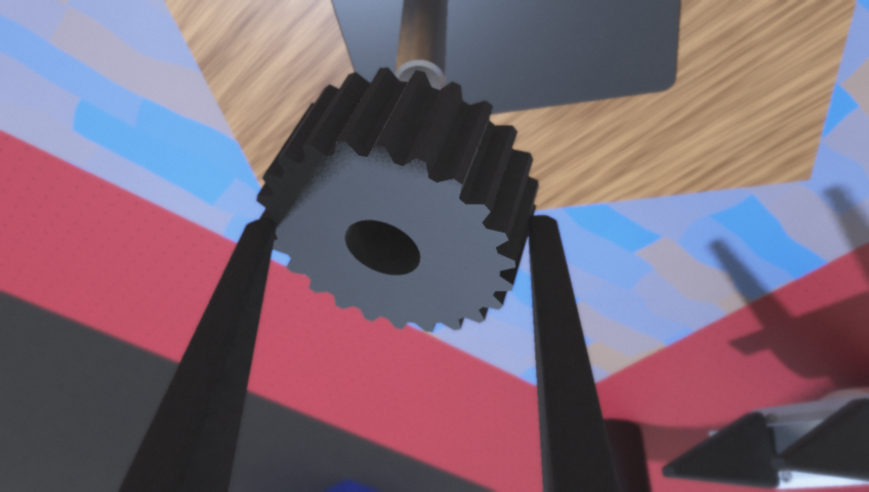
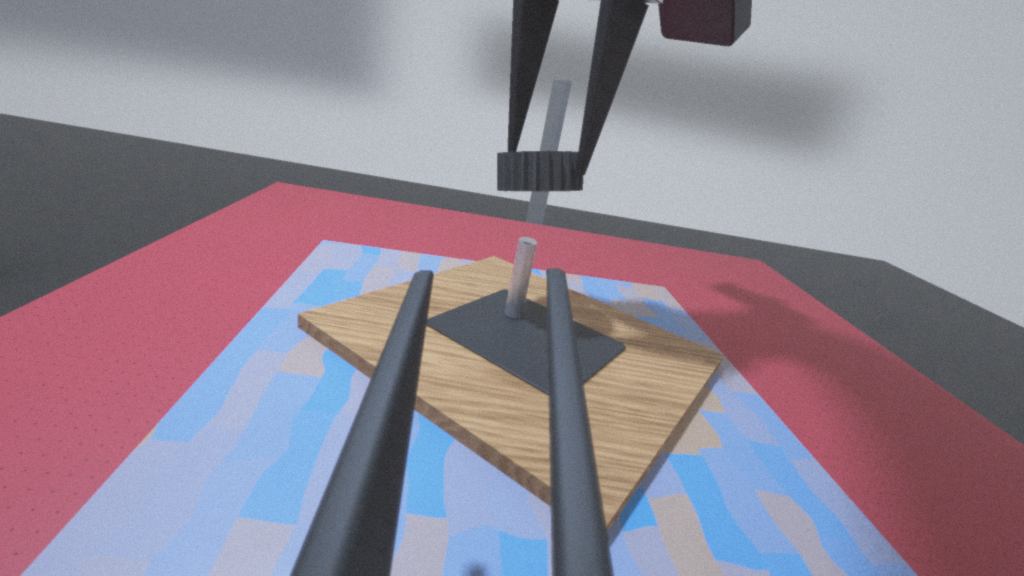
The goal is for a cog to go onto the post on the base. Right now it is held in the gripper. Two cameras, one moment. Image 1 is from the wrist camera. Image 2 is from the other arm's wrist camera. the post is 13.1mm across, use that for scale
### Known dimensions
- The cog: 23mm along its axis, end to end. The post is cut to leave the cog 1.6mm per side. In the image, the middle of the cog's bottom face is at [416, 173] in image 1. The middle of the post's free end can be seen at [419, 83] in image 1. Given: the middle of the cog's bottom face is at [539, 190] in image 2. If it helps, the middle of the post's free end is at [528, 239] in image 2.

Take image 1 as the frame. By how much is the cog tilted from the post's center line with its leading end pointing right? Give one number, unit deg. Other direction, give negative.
+15
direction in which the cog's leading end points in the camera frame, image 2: [0.00, 0.97, 0.23]
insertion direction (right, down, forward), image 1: [0.03, -0.75, 0.66]
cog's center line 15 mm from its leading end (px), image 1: [395, 220]
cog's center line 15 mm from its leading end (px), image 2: [540, 166]
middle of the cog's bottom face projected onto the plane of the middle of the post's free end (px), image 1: [423, 81]
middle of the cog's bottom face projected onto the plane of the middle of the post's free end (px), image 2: [529, 240]
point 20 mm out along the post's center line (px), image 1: [415, 134]
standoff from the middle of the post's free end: 34.2 mm

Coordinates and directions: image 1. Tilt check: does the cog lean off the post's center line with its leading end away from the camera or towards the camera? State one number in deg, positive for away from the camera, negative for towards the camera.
-1

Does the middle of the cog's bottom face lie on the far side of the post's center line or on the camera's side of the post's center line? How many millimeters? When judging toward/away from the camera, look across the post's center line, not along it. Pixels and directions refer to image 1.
0.7 mm to the camera's side

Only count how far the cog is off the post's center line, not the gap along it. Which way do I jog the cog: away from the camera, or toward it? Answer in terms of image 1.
away
